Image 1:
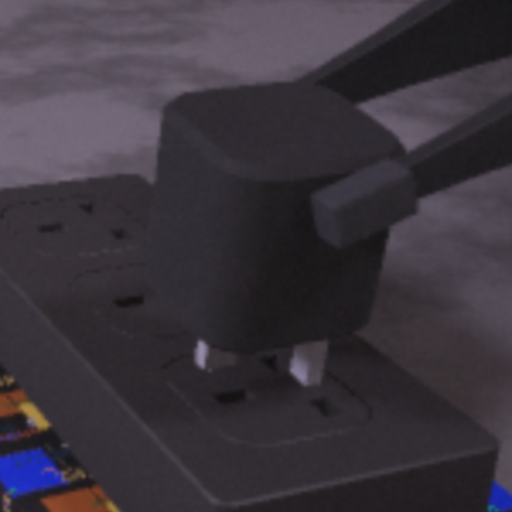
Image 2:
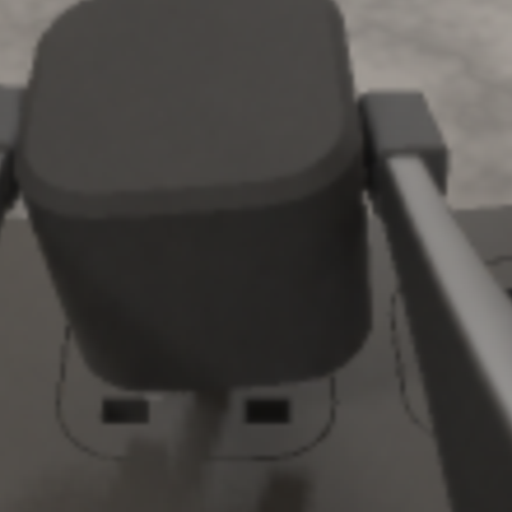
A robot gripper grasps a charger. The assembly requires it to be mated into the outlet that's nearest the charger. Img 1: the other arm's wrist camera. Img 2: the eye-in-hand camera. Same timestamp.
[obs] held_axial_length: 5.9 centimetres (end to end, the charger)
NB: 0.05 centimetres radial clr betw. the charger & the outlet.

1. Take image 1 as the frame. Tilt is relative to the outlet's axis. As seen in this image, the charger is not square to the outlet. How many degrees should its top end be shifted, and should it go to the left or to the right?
3 degrees, to the left
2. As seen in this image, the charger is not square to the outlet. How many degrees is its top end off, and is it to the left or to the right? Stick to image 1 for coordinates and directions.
3 degrees, to the right
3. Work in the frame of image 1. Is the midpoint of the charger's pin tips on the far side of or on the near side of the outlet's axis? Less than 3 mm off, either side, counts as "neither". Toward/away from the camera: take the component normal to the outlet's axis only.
far side
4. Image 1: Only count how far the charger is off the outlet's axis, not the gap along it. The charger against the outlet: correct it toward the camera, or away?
toward the camera
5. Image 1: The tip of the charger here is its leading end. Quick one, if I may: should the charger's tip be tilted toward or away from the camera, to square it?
Toward
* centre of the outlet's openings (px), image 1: (263, 391)
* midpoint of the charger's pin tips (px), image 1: (244, 359)
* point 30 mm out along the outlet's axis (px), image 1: (276, 269)
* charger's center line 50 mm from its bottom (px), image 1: (277, 160)
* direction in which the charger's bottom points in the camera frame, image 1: [-0.06, 0.85, 0.53]
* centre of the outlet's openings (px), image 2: (196, 363)
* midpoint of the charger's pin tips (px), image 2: (236, 336)
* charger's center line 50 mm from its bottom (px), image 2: (193, 125)
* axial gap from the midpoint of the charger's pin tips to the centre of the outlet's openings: 5.4 mm
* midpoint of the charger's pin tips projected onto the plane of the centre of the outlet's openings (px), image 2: (236, 353)
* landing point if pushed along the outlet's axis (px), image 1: (242, 380)
